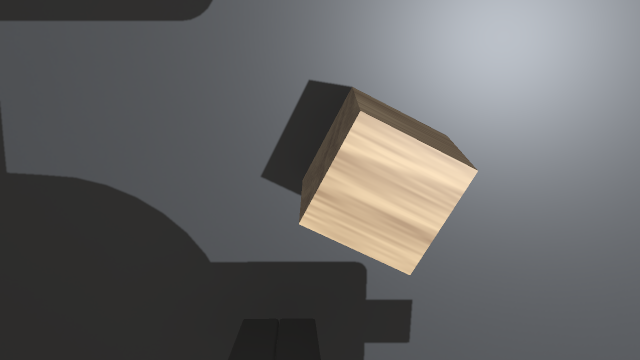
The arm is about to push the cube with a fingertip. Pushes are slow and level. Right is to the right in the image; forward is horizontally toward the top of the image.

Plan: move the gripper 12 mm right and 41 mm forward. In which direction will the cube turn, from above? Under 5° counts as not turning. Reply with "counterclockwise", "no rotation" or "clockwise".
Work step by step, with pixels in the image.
The push goes from [280, 350] to [327, 198].
In the image, it goes mostly up.
The center of mass is at [379, 175].
The push's line passes left of the center of mass.
Pushing up, left of the center of mass, turns it clockwise.
Answer: clockwise
